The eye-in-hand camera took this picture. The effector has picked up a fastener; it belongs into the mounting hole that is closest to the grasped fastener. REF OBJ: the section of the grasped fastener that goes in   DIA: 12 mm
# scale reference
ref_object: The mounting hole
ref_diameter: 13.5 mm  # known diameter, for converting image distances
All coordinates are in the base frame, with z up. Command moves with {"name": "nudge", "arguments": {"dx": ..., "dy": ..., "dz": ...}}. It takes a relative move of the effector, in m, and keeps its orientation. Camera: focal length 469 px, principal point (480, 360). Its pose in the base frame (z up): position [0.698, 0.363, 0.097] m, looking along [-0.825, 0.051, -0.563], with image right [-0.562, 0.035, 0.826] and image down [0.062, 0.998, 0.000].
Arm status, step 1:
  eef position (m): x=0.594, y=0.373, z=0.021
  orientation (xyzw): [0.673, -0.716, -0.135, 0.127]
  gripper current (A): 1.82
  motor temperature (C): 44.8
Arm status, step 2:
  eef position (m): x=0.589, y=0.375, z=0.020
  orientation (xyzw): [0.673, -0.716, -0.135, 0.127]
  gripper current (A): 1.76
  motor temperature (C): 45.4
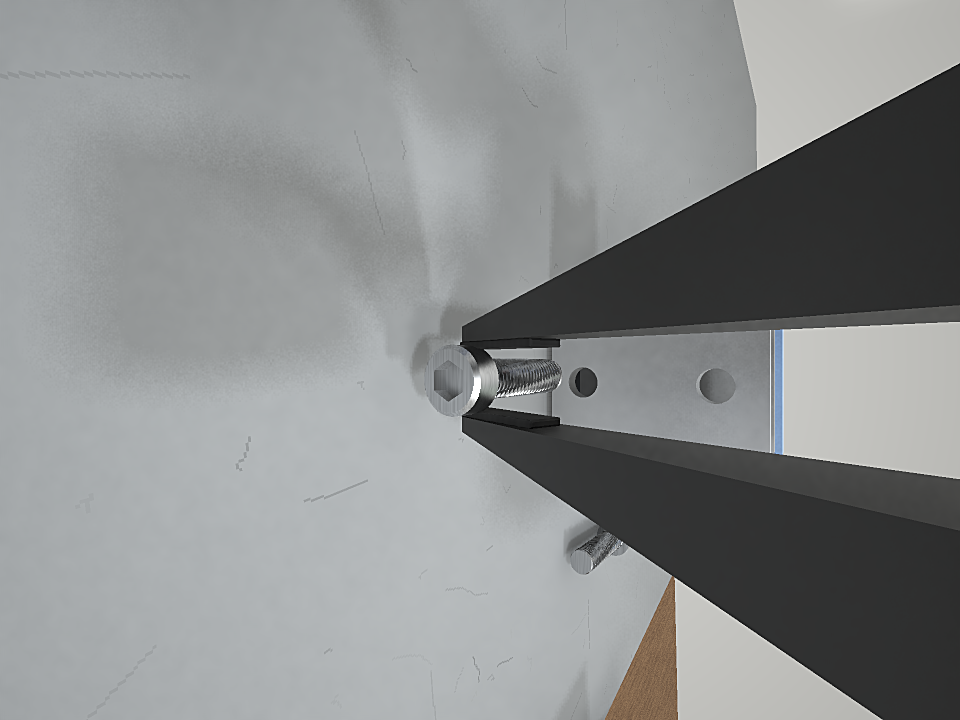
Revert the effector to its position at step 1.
{"name": "nudge", "arguments": {"dx": 0.005, "dy": -0.002, "dz": 0.001}}

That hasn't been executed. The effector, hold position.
{"name": "nudge", "arguments": {"dx": 0.000, "dy": 0.000, "dz": 0.000}}

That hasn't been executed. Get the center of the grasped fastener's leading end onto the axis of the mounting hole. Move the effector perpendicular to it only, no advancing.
{"name": "nudge", "arguments": {"dx": 0.000, "dy": 0.004, "dz": -0.006}}
